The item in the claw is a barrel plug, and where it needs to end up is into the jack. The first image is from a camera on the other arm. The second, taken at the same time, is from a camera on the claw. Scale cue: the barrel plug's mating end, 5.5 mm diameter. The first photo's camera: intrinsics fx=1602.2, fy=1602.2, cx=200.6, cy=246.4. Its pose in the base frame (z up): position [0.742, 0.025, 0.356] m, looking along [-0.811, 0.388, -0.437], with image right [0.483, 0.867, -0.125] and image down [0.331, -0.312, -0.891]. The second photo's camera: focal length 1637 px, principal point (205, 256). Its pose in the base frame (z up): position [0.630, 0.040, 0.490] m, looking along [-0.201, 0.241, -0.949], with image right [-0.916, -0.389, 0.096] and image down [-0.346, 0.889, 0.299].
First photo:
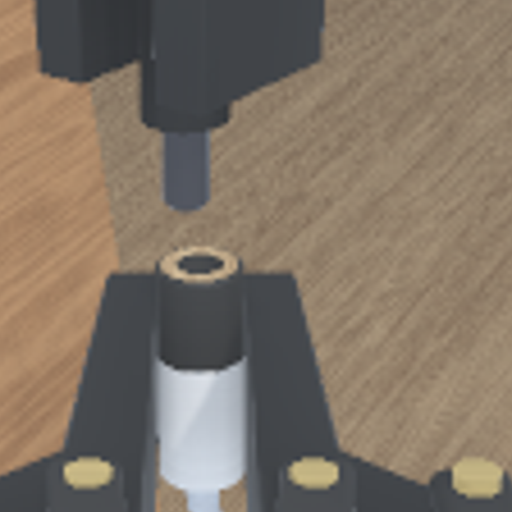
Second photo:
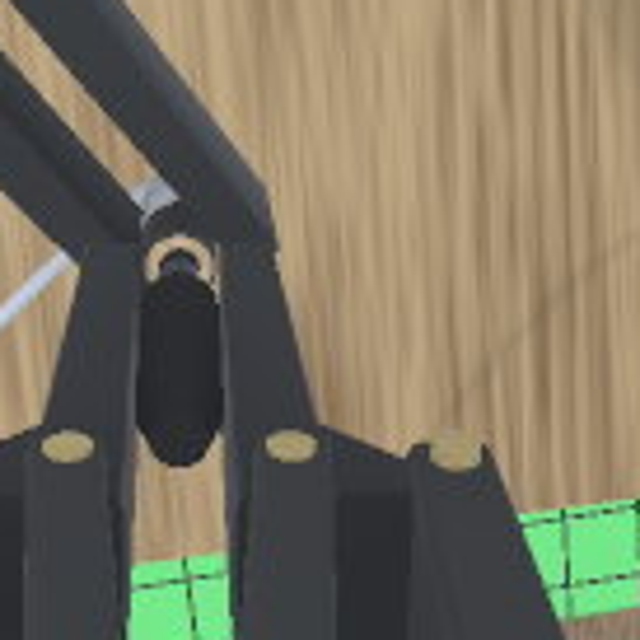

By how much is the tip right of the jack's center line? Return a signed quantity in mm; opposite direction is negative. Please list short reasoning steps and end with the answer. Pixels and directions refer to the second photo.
Tip at (179, 275), jack at (179, 267)
Gap along the axis ≈ 8.6 mm
Pushed straight in, it lands at (179, 251)
Its miss has a component of 0.2 px left
Scale that way ≈ 7.06 px/mm
Offset = 0.2 / 7.06 = 0.0 mm
Answer: 0.0
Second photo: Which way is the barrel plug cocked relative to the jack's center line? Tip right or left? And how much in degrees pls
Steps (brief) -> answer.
Tip at (179, 275)
30 mm back along its center line: (179, 372)
If it were straight, that would be at (179, 372)
The difference has a component of 0.0 px right
At about 8.36 px/mm, that's 0.0 / 8.36 = 0.0 mm
Its tail end leans asin(0.0 / 30) = 0° that way
Answer: 0°
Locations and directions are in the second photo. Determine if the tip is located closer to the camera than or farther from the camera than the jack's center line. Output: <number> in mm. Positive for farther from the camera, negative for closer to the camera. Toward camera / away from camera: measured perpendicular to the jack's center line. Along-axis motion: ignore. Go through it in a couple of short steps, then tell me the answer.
The second photo: tip at (179, 275), jack at (179, 267)
The first photo: tip at (186, 205), jack at (199, 264)
Let g be the gap along the axis, d the offset away from the second photo's camera, and s the offset to the right in the second photo
s ≈ 0.0 mm
In the second photo it looks 1.1 mm out along the axis: 0.38 g + 0.92 d = 1.1
In the first photo it looks 6.9 mm out along the axis: 0.9 g + 0.34 d + 0.27 s = 6.9
Solving: g = 8.5 mm, d = -2.3 mm
Answer: -2.3
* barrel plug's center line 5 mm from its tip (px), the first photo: (185, 166)
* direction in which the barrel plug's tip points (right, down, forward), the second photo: [-0.02, -0.38, 0.93]
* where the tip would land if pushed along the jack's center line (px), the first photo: (187, 271)
